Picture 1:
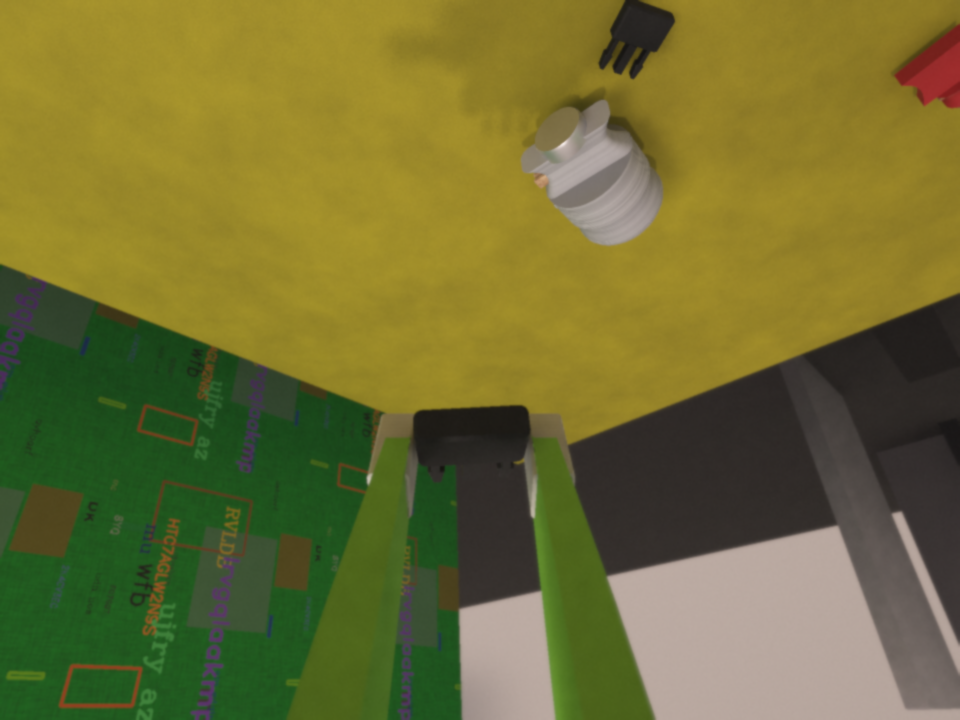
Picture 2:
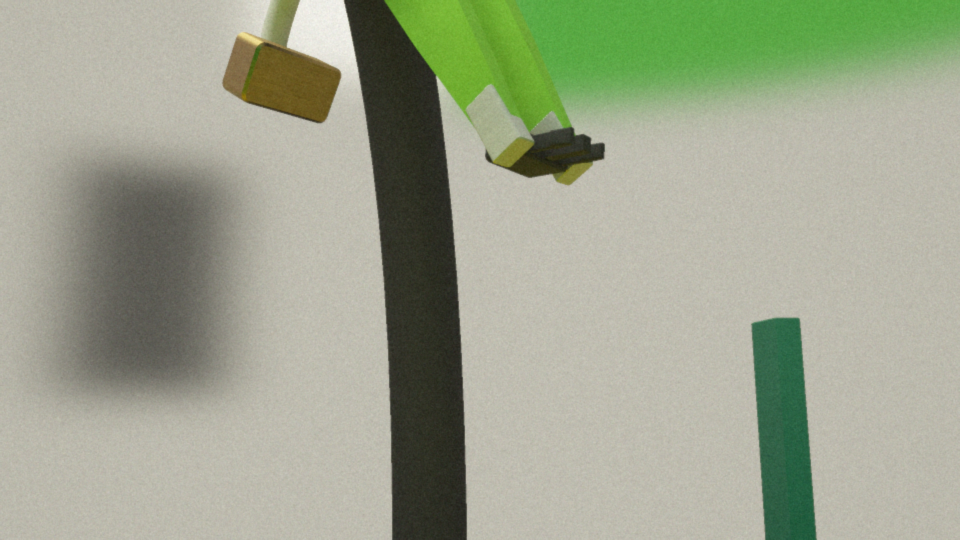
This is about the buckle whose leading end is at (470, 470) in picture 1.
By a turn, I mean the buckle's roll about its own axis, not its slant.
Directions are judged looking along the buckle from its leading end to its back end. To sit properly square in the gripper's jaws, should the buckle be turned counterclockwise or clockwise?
Counterclockwise
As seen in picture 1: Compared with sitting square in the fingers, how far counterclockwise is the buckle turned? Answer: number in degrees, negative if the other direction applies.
3.5
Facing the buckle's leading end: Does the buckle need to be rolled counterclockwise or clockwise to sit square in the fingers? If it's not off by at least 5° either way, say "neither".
neither
